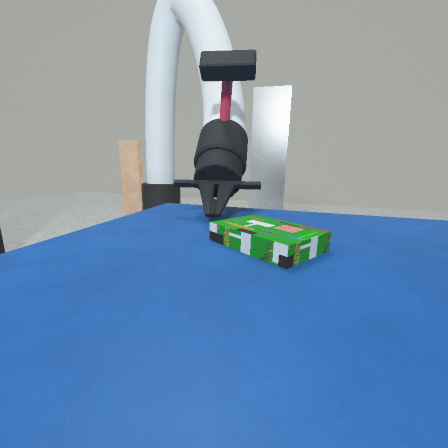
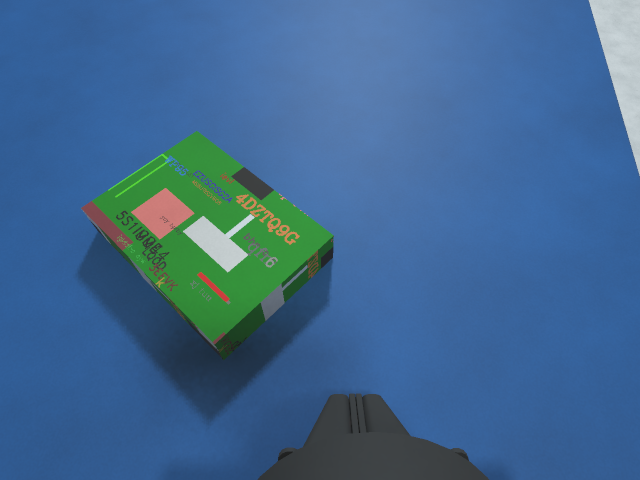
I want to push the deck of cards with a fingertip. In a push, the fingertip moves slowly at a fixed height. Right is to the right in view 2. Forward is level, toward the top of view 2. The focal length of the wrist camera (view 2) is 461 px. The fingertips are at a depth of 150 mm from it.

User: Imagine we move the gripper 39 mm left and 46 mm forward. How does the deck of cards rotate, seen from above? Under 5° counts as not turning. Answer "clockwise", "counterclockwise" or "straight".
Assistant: straight

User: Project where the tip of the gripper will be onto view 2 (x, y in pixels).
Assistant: (246, 276)
